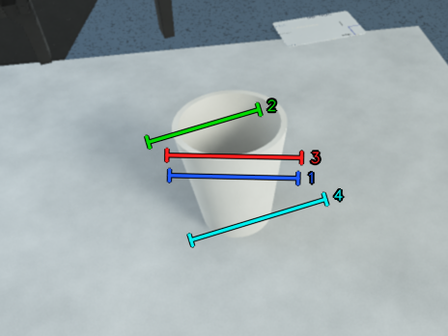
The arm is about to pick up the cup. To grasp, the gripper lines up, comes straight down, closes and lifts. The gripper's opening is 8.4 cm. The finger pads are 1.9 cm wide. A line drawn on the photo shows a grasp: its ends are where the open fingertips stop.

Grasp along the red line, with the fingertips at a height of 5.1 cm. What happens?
It's held firmly, and lifts cleanly.
